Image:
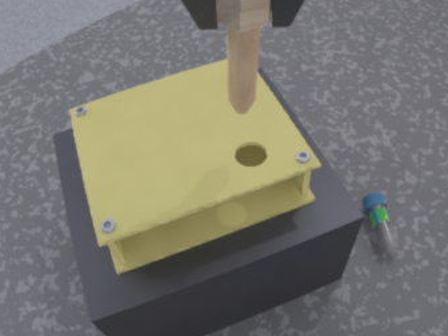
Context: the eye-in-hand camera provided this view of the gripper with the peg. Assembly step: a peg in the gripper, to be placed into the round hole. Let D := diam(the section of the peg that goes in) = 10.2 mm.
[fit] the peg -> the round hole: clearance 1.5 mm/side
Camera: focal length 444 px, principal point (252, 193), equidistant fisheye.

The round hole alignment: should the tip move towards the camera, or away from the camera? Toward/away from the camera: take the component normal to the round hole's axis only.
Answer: towards
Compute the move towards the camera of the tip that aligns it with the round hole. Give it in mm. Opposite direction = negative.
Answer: 4
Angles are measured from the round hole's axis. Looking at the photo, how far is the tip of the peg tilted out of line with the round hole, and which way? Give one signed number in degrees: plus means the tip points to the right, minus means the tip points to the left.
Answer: -3°
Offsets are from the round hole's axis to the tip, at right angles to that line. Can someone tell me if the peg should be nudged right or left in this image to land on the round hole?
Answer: It should be nudged right.
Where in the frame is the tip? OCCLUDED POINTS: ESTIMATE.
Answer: (241, 109)
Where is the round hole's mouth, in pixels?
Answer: (250, 154)
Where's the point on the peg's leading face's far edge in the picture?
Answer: (241, 104)
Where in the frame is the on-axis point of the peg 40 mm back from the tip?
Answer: (244, 17)
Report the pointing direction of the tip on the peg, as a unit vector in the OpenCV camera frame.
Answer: [-0.04, 0.58, 0.82]
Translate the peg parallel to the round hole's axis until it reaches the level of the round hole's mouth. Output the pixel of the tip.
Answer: (243, 147)
